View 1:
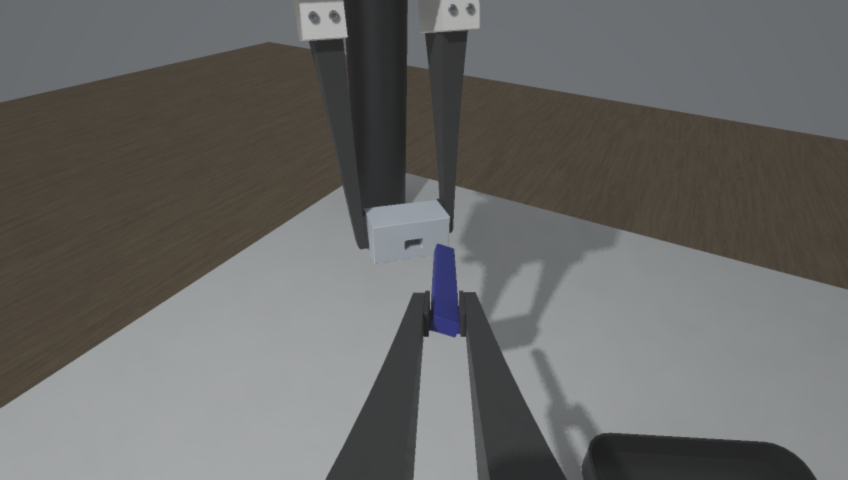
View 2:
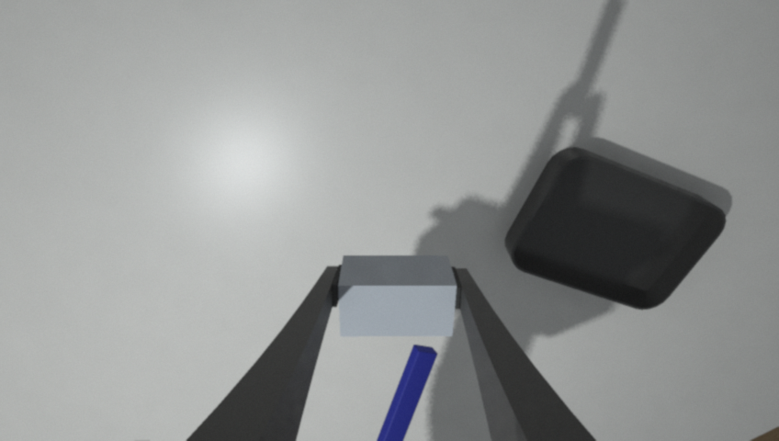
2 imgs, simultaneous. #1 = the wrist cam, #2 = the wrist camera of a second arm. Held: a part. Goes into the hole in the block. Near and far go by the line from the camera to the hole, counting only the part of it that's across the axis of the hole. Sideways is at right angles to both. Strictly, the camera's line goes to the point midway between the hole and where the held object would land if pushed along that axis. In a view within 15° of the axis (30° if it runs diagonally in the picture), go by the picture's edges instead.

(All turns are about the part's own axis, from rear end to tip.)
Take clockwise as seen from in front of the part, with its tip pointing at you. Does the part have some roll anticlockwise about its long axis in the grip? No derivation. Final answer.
yes

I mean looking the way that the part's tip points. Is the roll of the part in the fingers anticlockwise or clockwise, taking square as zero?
clockwise

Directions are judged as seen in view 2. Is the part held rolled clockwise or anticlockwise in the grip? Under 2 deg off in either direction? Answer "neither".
anticlockwise

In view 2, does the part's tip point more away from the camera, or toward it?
toward
